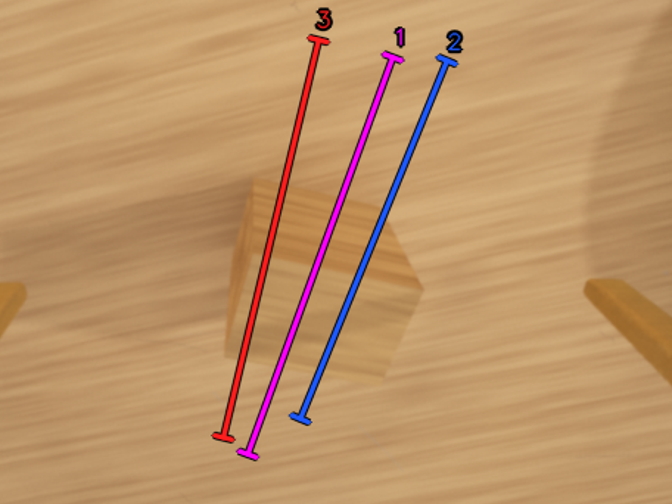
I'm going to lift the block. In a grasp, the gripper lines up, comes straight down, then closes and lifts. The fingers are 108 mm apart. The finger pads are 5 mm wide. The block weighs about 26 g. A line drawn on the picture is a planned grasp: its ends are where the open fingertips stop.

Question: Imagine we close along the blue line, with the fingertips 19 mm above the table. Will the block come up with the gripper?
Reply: Yes
